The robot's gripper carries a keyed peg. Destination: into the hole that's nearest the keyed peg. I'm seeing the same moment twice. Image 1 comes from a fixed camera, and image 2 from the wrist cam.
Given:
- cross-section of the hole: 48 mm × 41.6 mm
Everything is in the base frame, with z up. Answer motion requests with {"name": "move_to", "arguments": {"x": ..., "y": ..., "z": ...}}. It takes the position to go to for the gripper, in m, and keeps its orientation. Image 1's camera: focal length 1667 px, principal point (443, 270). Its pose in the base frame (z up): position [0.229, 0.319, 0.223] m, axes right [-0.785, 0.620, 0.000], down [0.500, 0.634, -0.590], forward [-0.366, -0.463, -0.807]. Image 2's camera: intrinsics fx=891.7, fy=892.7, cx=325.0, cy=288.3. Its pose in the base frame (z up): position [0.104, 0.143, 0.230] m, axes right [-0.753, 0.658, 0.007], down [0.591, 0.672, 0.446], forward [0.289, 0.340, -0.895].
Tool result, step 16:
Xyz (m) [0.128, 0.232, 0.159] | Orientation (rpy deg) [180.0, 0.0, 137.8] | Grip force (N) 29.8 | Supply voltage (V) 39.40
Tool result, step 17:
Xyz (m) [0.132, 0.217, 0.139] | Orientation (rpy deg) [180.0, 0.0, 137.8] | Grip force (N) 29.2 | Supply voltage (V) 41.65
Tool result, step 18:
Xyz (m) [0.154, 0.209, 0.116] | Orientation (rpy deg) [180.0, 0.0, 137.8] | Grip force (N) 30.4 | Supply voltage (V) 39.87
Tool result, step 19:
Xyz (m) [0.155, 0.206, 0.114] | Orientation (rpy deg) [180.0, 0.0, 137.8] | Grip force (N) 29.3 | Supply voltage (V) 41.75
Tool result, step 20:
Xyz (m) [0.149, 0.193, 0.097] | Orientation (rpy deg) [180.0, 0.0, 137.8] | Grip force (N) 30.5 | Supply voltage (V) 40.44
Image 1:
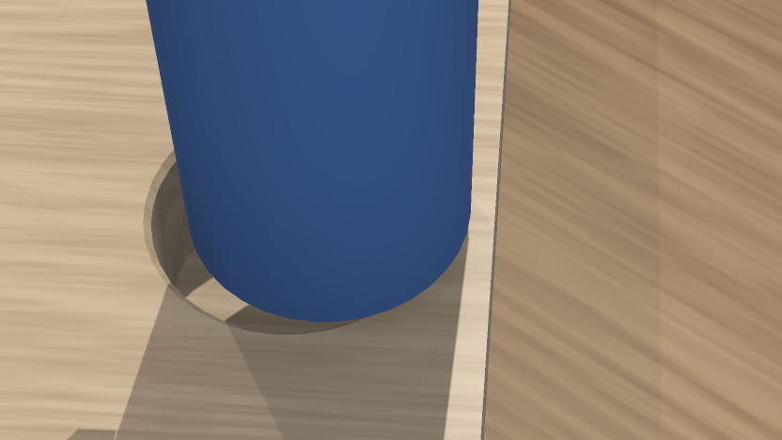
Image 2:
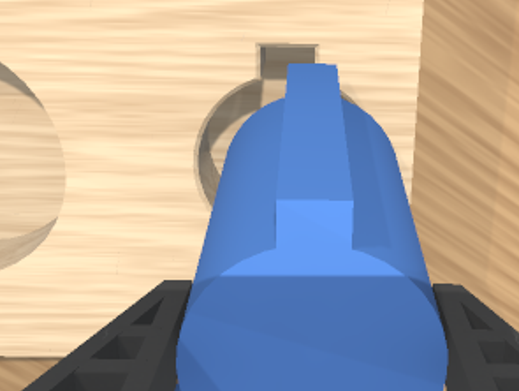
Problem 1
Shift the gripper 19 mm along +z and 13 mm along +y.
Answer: {"name": "move_to", "arguments": {"x": 0.149, "y": 0.206, "z": 0.116}}
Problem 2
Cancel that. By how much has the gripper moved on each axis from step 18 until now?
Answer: [-0.005, -0.016, -0.019]
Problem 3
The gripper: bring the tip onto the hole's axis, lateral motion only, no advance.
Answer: {"name": "move_to", "arguments": {"x": 0.152, "y": 0.188, "z": 0.097}}
